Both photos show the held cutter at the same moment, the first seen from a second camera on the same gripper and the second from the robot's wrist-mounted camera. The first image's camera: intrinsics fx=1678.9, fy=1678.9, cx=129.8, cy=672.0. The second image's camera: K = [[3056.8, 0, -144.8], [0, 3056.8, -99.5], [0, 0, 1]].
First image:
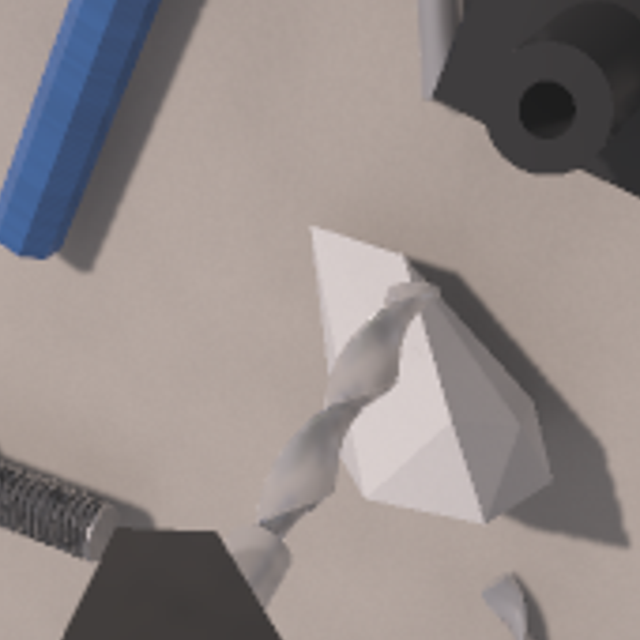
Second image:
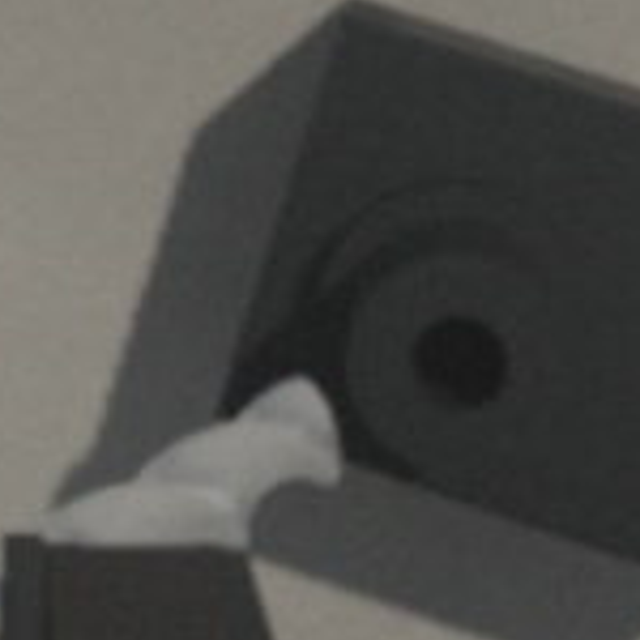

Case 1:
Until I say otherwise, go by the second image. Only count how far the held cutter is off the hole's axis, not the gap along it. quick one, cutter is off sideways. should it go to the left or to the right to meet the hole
to the right
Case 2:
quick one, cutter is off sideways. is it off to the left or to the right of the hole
to the left
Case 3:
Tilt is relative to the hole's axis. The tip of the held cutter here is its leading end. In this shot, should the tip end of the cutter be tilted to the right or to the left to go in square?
It should be tilted to the left.
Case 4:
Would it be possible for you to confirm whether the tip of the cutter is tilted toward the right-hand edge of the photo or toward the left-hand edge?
It is tilted toward the right-hand edge.
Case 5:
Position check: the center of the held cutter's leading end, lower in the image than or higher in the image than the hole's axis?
higher
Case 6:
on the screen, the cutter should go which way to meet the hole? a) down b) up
a
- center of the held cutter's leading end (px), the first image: [413, 292]
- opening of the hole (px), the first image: [546, 110]
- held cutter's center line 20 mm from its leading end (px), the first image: [320, 448]
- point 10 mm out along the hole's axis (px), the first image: [512, 142]
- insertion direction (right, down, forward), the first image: [0.49, -0.53, 0.70]
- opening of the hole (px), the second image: [458, 364]
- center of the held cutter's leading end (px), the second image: [311, 431]
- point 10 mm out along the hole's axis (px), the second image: [462, 398]
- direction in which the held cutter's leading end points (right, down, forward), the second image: [0.44, -0.03, 0.90]
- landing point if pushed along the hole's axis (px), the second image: [325, 329]
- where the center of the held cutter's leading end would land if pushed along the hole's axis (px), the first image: [520, 184]
